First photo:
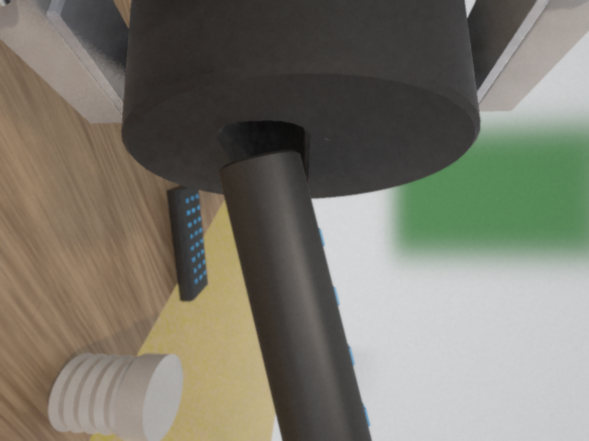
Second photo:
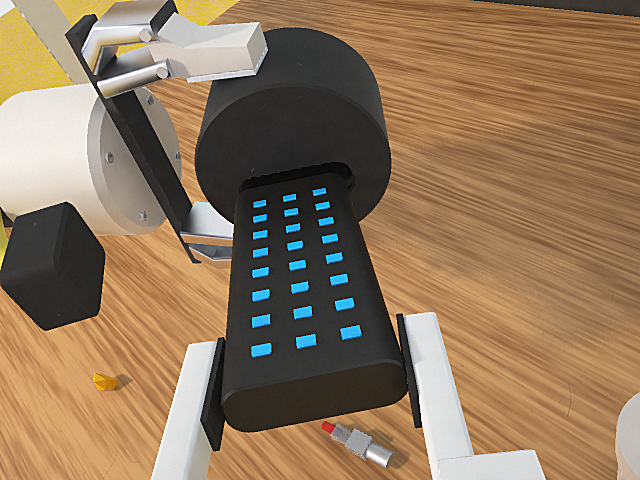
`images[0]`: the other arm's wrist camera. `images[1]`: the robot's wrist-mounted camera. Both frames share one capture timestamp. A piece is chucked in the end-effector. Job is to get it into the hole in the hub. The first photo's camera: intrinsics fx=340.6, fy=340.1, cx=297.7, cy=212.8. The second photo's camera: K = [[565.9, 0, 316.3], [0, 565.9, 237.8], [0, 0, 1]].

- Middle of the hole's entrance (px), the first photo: [271, 165]
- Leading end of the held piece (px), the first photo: [262, 177]
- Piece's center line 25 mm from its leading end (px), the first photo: [287, 278]
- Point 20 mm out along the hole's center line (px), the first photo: [272, 244]
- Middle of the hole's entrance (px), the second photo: [296, 187]
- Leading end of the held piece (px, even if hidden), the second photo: [291, 197]
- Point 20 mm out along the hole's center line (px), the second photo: [296, 219]
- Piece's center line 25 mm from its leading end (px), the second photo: [295, 226]
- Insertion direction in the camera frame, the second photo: [-0.01, -0.69, 0.72]
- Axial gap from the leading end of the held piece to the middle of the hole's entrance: 3.9 mm
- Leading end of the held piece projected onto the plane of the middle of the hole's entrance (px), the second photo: [291, 191]
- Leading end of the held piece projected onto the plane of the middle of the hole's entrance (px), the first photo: [262, 161]
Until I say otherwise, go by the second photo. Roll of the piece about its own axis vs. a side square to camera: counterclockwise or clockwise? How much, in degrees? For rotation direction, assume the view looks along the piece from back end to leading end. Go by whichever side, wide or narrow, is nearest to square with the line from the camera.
Counterclockwise, 5°
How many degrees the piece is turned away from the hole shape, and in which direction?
4° clockwise
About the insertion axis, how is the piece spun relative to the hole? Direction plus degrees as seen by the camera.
CW 4°
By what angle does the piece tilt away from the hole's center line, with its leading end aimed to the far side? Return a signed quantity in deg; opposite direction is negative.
14
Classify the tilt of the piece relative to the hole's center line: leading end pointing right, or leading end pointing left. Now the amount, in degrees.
Left, 4°
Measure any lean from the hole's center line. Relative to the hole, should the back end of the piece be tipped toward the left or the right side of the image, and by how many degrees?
Toward the left side, 4 degrees
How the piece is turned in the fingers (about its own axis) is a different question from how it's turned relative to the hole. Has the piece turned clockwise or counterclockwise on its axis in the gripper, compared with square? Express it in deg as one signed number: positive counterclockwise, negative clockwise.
0
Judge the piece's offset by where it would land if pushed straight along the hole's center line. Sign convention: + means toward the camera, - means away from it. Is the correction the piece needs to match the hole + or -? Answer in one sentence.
The correction is +.
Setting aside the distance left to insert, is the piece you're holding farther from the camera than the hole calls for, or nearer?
Farther
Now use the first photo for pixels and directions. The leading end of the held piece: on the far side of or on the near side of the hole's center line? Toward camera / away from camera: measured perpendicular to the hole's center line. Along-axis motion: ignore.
Near side
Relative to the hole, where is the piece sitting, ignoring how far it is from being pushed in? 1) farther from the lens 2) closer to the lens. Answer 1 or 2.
2
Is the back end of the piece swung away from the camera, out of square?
Yes
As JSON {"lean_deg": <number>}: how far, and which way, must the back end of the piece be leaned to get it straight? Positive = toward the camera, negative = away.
{"lean_deg": 6}
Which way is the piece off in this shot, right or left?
It's off to the left.
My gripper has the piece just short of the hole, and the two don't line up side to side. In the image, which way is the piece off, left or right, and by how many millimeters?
Left, 2.2 mm
